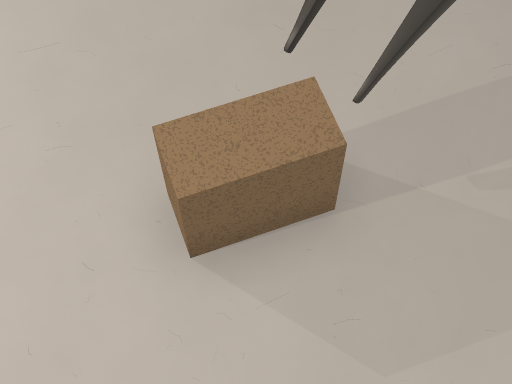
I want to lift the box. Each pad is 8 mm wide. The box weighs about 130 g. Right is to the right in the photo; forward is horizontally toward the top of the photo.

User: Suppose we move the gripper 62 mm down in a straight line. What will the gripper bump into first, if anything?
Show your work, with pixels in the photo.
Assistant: Path of the gripper's tip: (320, 76) to (314, 127)
Height above the table: 87 mm to 25 mm
Nothing is in the way.
Answer: Nothing
